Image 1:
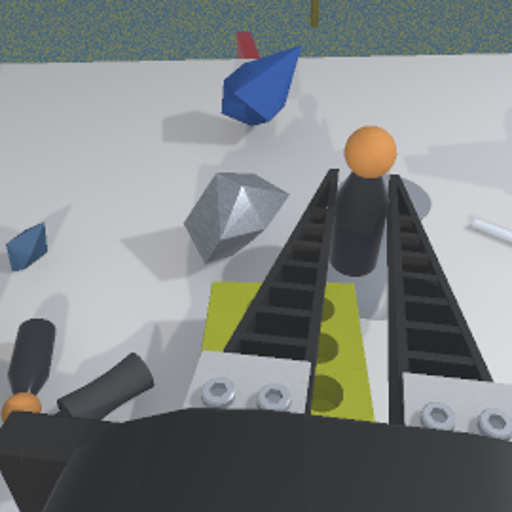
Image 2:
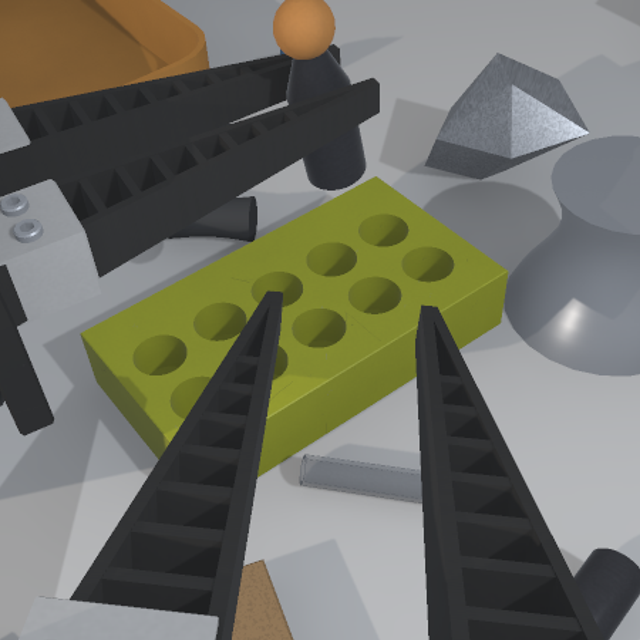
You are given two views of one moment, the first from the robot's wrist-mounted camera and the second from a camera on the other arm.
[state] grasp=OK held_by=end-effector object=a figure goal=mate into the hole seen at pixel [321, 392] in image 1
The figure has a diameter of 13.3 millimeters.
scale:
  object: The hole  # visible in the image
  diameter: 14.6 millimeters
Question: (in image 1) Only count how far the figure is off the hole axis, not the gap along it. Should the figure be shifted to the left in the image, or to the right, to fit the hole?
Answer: It should be shifted to the left.
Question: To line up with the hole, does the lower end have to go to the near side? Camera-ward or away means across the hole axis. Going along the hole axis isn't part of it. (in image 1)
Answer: Yes
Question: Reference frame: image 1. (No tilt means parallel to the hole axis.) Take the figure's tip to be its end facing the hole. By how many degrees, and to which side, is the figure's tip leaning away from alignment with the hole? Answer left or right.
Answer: 2 degrees, left
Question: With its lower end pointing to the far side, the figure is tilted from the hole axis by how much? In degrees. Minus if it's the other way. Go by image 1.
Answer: 10
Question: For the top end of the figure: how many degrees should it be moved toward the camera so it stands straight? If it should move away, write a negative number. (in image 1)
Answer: -10°
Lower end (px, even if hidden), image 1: [352, 259]
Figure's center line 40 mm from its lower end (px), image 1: [371, 143]
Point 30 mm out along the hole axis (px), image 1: [327, 327]
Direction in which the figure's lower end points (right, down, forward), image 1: [-0.06, 0.71, 0.70]
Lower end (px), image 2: [336, 170]
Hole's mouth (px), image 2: [319, 327]
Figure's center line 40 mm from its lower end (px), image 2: [301, 15]
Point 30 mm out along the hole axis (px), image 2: [313, 242]
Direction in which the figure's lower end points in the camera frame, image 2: [0.23, 0.56, 0.80]
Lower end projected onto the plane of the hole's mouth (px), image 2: [342, 334]
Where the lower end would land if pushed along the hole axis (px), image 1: [338, 384]
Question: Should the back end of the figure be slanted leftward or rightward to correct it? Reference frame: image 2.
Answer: It should be slanted rightward.
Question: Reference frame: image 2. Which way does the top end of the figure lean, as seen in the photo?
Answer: Left
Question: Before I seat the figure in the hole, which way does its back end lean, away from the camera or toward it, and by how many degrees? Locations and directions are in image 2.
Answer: Toward the camera, by 6 degrees.
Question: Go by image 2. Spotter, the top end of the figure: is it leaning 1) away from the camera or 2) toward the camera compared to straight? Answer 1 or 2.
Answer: 2
